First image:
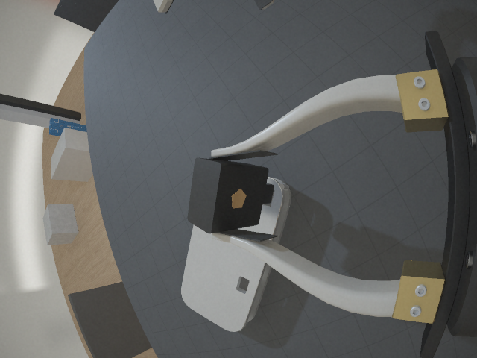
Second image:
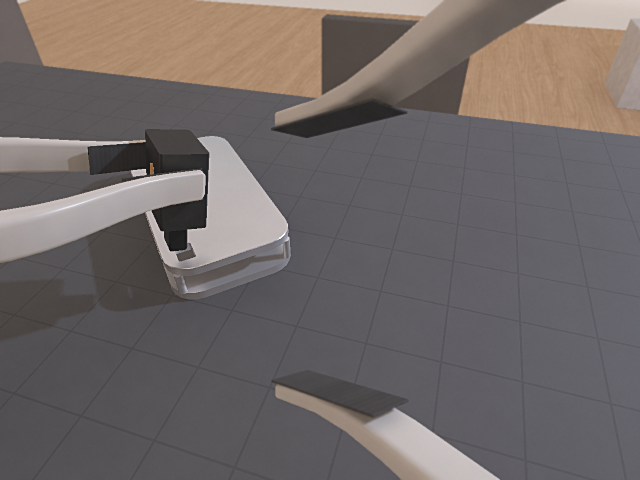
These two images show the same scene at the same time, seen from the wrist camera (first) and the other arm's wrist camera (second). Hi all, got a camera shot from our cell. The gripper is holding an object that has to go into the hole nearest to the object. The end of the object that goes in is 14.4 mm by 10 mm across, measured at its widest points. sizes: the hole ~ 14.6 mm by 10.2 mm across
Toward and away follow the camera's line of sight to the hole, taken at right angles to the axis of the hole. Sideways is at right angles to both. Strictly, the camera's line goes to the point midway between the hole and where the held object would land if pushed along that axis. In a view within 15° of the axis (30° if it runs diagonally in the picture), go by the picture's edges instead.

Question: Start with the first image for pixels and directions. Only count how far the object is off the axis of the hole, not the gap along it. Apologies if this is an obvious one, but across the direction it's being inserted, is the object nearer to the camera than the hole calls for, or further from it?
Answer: nearer
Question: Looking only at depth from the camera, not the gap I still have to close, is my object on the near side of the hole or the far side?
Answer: It's on the near side.
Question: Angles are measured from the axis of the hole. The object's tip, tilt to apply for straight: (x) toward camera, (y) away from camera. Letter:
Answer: y
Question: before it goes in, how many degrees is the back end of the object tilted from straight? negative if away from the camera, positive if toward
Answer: -15°
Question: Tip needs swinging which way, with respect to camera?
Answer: Away from the camera.
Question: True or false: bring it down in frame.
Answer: True
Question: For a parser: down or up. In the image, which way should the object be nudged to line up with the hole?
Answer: down
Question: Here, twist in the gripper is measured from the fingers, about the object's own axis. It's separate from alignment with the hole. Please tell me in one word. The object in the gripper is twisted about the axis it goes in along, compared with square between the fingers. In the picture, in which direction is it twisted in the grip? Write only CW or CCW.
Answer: CW
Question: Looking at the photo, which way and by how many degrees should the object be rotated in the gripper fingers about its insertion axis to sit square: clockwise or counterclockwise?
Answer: counterclockwise, 13°
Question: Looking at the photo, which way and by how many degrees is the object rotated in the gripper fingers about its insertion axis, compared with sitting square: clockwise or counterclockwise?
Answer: clockwise, 13°
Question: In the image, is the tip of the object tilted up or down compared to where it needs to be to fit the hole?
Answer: up
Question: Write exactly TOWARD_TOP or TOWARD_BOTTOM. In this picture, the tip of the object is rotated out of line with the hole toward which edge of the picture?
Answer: TOWARD_TOP
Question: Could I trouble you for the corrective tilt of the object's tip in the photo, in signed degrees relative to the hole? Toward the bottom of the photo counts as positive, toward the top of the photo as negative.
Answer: +3°
